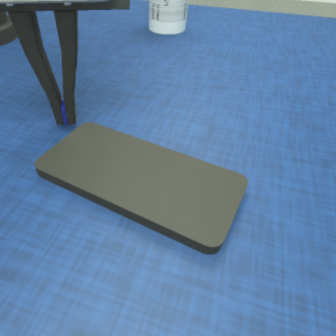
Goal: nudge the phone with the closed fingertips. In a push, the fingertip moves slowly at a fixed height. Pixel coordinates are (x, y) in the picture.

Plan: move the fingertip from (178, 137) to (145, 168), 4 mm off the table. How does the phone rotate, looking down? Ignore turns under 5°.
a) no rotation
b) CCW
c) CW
a
